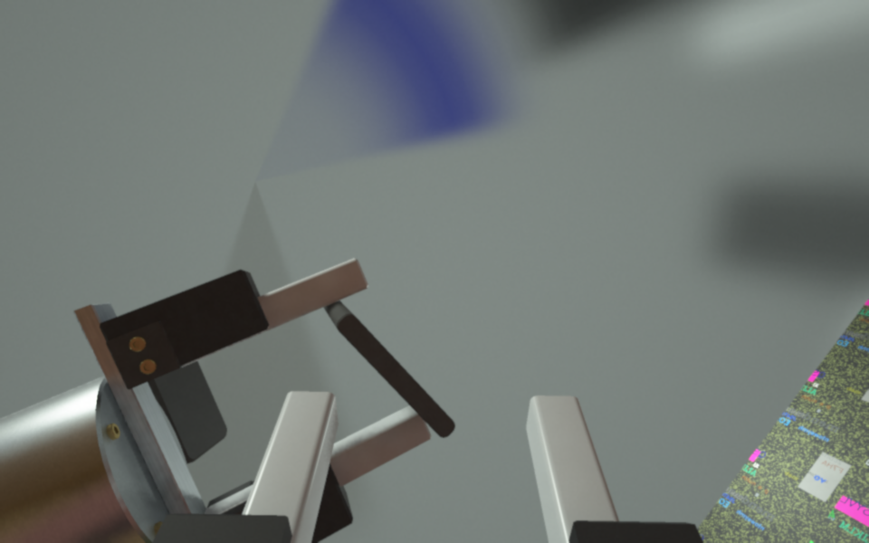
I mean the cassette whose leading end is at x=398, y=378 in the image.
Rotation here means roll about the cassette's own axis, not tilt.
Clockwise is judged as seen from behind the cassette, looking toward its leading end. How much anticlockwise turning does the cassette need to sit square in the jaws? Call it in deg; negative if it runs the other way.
+20
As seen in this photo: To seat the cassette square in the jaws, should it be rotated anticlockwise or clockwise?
clockwise
